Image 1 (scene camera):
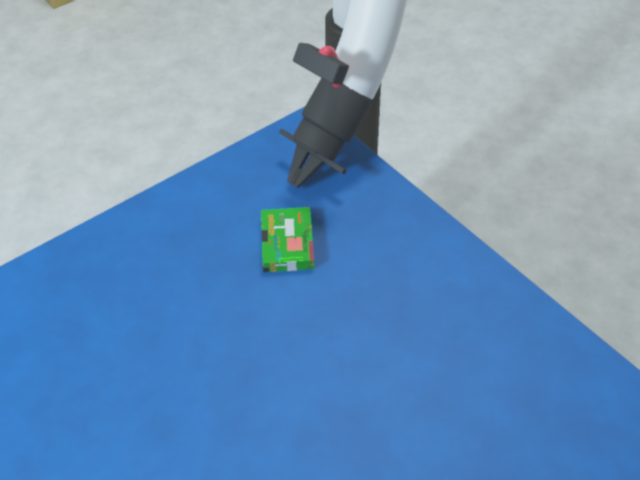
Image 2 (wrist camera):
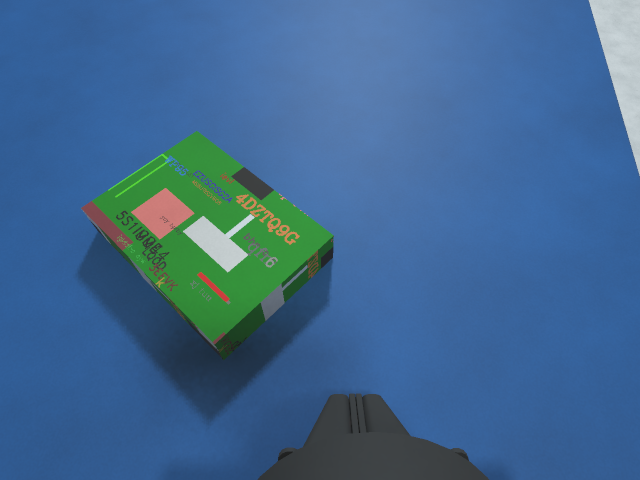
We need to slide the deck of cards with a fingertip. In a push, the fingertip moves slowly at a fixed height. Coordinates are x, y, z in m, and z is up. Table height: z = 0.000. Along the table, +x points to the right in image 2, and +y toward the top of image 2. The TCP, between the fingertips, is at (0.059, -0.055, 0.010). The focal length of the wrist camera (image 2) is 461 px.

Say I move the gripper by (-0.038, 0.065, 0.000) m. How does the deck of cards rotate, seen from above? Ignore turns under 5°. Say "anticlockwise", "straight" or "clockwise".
anticlockwise
